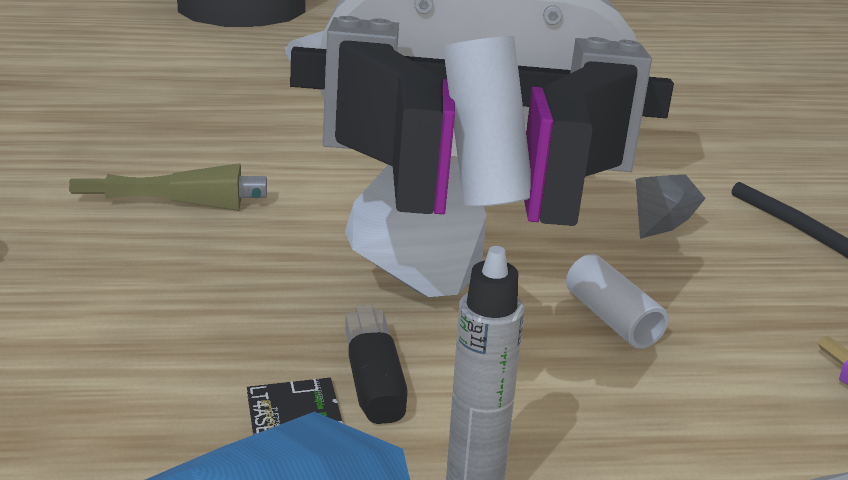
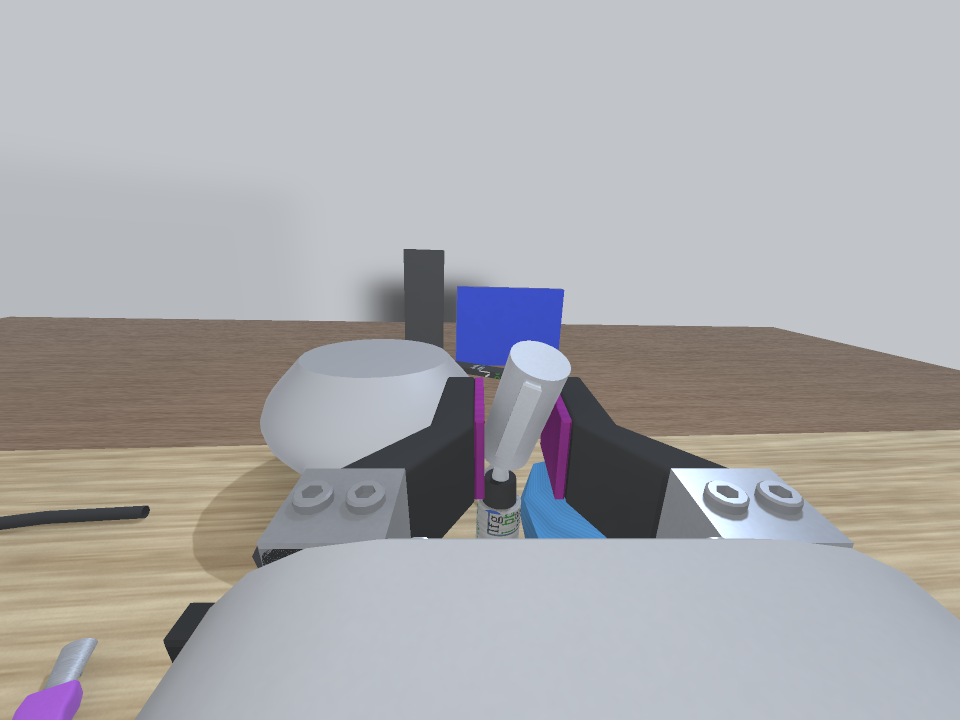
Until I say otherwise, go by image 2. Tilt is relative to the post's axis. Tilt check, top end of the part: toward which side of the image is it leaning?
Right
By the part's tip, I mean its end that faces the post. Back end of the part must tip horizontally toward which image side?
Left
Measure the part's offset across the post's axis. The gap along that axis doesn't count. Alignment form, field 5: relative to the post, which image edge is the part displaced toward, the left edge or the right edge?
Right edge
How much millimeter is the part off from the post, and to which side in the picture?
1 mm to the right
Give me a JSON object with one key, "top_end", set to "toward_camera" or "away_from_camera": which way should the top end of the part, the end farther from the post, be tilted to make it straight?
{"top_end": "away_from_camera"}
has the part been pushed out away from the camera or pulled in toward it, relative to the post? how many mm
pulled in toward the camera, 7 mm
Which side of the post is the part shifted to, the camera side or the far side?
The camera side, 7 mm.
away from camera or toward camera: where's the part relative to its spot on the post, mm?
toward camera, 7 mm
